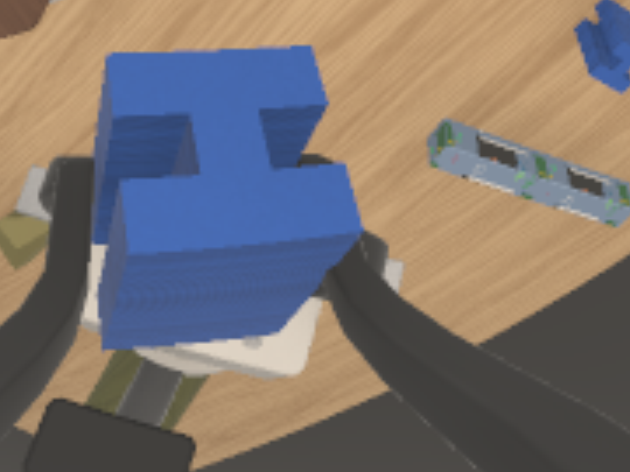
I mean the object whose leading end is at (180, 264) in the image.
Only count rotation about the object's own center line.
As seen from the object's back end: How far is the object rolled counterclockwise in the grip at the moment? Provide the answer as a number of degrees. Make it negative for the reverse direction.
6
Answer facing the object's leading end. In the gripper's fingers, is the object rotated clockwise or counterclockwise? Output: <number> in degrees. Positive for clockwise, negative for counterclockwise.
6
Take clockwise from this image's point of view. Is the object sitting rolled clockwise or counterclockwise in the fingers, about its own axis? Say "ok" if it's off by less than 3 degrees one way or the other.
counterclockwise
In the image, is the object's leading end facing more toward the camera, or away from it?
away
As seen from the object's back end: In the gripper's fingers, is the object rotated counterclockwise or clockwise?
counterclockwise
